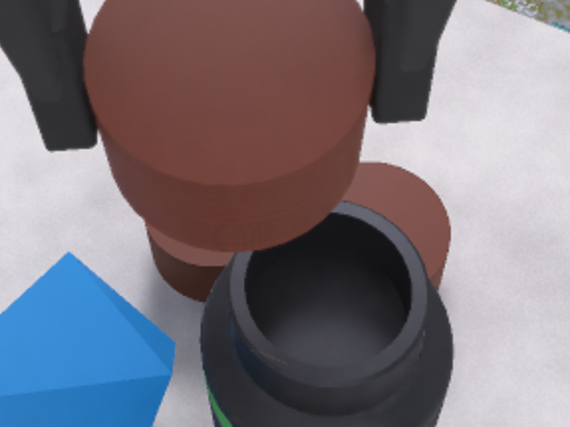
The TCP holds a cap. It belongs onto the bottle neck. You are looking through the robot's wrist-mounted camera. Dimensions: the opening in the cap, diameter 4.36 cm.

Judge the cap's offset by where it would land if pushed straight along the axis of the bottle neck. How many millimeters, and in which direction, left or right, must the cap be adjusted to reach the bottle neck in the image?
17.7 mm, right
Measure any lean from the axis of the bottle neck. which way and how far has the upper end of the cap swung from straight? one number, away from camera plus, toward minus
-6°
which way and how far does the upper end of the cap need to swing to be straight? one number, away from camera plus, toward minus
+6°
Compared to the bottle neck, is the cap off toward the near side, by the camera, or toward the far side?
Toward the far side, 10.0 mm.
